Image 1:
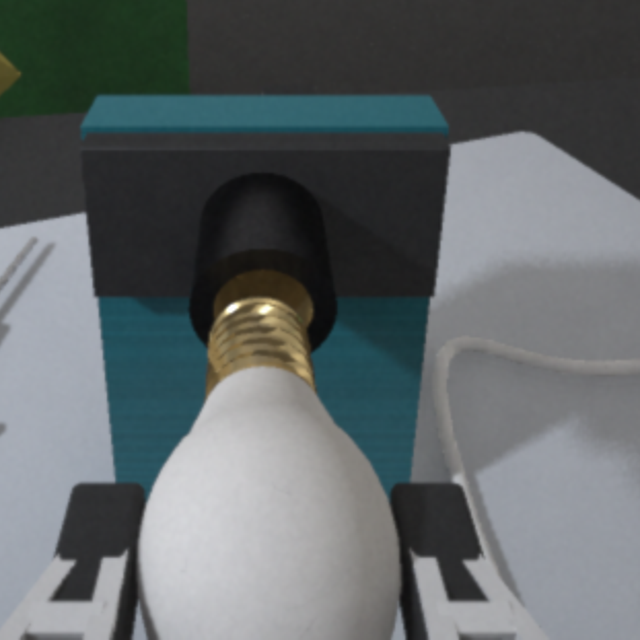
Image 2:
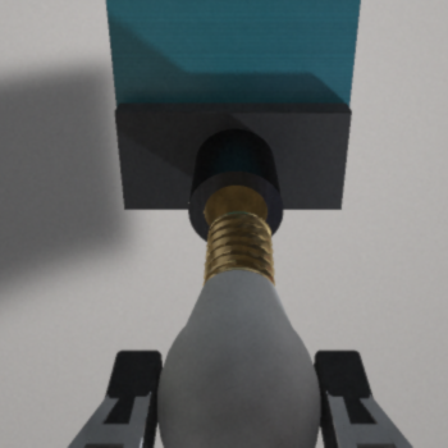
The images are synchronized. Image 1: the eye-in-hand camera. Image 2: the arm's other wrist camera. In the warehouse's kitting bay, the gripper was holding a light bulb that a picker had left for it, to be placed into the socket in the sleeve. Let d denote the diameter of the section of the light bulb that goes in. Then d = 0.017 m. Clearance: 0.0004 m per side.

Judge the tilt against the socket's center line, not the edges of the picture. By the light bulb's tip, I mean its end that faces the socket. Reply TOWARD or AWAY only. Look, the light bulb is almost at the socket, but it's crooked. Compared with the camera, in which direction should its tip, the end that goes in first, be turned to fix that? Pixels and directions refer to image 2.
AWAY
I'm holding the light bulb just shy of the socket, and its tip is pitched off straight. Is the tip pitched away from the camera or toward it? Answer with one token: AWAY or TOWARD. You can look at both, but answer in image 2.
TOWARD
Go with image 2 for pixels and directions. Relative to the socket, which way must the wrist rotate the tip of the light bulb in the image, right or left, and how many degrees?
Left, 2 degrees
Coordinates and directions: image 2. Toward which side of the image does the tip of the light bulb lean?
Right
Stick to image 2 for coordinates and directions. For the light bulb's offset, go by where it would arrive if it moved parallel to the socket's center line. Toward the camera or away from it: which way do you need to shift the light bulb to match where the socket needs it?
Toward
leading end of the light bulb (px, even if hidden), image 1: x=258, y=338
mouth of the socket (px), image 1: x=263, y=310
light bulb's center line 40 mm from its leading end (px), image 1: x=270, y=591
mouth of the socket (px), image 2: x=235, y=212
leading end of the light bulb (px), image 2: x=239, y=232
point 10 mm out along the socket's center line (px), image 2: x=236, y=238
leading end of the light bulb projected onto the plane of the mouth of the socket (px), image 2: x=239, y=214
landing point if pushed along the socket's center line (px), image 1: x=258, y=307
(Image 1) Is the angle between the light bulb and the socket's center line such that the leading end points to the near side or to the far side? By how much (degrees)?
far side, 8°
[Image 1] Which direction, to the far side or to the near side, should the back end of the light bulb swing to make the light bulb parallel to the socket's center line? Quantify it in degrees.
far side, 8°
